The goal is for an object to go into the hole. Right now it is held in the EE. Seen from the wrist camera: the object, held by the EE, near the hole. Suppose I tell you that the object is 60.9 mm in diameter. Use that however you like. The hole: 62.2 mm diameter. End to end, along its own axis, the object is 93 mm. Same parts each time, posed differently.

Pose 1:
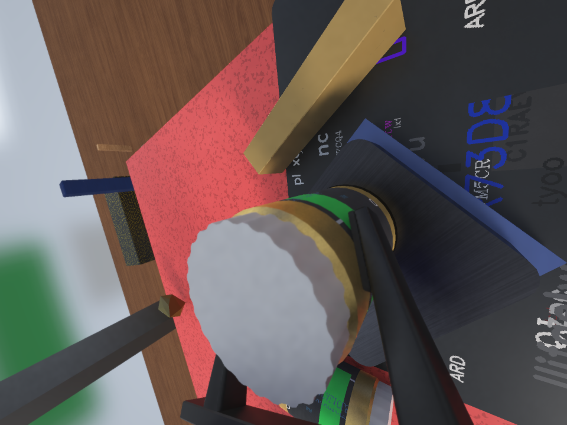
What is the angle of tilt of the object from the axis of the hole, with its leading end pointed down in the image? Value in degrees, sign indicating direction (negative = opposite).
0
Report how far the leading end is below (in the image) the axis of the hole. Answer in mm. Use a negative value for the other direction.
0.0
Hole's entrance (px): [344, 231]
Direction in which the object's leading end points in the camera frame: [0.56, -0.19, 0.81]

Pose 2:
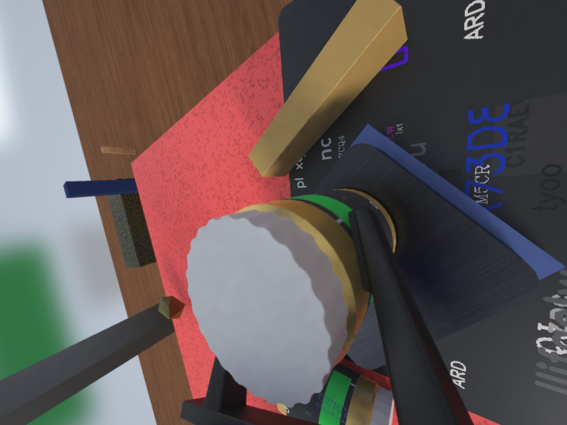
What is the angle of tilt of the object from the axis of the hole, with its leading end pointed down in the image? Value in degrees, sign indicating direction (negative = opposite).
0
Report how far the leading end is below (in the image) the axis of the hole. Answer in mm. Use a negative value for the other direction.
-0.1
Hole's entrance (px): [346, 233]
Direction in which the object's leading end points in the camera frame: [0.57, -0.16, 0.81]

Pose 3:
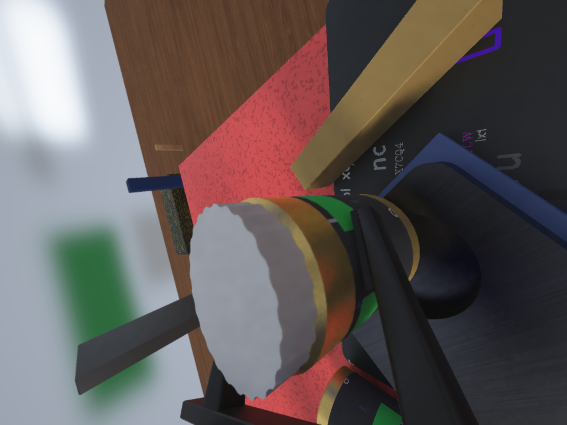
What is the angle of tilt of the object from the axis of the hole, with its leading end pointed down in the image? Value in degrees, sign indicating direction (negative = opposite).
+6
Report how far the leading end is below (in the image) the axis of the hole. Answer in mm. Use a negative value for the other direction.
-9.2
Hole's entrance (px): [407, 266]
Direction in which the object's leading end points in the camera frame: [0.74, -0.07, 0.67]

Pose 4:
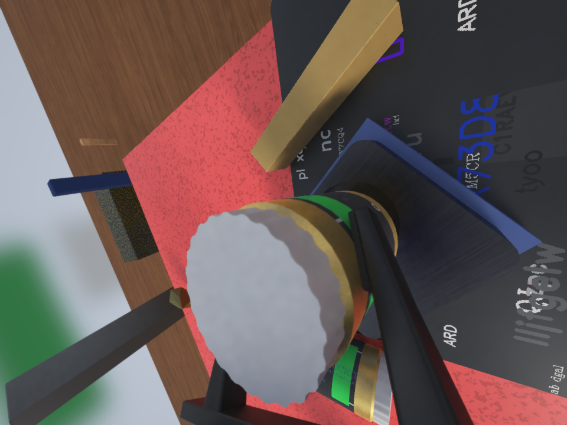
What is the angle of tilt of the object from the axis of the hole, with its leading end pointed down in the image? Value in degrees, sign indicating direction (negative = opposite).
+7
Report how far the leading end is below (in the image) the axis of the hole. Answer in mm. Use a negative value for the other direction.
+2.4
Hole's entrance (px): [352, 222]
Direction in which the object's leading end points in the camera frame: [0.59, -0.13, 0.80]

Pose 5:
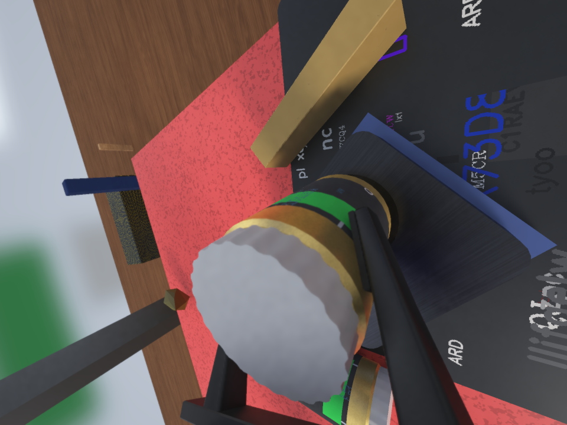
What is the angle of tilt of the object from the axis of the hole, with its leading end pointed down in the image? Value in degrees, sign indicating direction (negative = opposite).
-8
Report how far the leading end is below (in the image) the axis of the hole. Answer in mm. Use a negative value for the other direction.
-1.9
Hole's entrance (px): [348, 219]
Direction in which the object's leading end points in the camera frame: [0.50, -0.33, 0.80]

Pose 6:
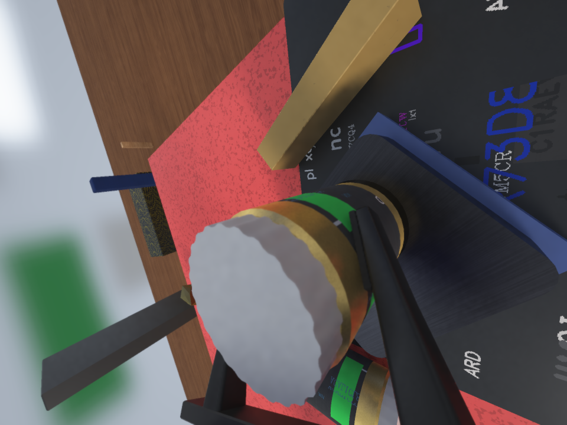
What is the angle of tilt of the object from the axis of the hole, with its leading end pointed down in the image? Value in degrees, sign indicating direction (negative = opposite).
0
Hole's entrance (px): [356, 225]
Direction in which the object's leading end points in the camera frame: [0.62, -0.22, 0.76]

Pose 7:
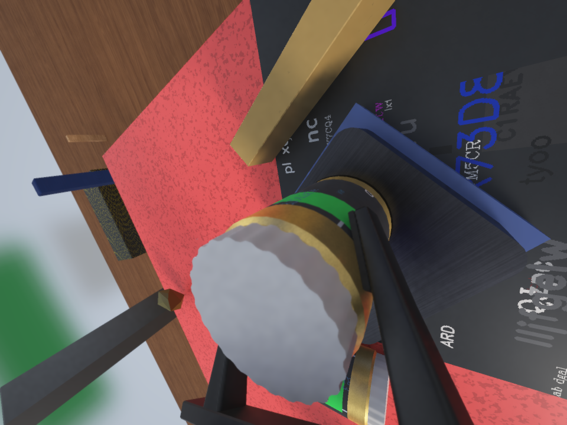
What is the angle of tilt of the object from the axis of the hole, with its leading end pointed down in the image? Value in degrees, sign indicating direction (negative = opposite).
0
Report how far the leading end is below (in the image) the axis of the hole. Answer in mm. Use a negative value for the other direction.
-0.2
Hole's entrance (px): [340, 221]
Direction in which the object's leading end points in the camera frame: [0.51, -0.31, 0.80]
